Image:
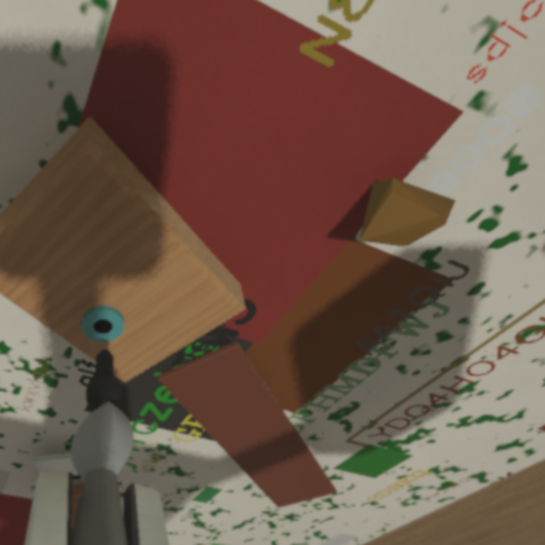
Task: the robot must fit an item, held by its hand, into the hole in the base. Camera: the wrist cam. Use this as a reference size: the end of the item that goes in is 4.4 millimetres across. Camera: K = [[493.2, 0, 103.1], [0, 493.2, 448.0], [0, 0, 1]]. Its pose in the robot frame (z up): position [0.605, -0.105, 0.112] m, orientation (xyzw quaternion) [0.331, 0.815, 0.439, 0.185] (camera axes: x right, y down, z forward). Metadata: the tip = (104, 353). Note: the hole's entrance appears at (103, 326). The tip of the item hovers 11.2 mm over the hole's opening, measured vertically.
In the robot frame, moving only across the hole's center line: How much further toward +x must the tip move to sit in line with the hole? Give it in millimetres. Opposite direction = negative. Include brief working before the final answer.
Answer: Move to the right ≈ -0.6 mm, along [-0.71, 0.71, 0.00]
Move away from the viewer ≈ 1.7 mm, along [0.71, 0.71, 0.00]
x: -0.6 × -0.71 + 1.7 × 0.71 = 1.6 mm
Answer: 1.6

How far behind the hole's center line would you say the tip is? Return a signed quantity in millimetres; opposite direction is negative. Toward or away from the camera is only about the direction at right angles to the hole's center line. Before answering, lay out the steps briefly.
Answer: Tip at (104, 353), hole at (103, 326)
Gap along the axis ≈ 11.2 mm
Pushed straight in, it lands at (105, 321)
Its miss has a component of 4.8 px toward the viewer
Scale that way ≈ 2.86 px/mm
Offset = 4.8 / 2.86 = 1.7 mm
Answer: -1.7

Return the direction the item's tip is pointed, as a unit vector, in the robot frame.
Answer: [0.05, 0.07, -1.00]

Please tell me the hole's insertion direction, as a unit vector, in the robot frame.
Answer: [0.00, 0.00, -1.00]

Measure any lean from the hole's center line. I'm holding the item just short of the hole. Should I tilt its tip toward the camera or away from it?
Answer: Toward the camera.

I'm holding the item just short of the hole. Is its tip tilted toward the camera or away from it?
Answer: Away from the camera.
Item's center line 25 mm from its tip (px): (102, 428)
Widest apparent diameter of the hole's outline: 19 px
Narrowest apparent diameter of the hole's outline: 14 px
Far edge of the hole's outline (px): (102, 333)
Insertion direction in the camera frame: [0.01, -0.84, 0.55]
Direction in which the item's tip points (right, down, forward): [0.02, -0.79, 0.62]
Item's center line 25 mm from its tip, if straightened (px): (103, 434)
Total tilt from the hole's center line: 5°
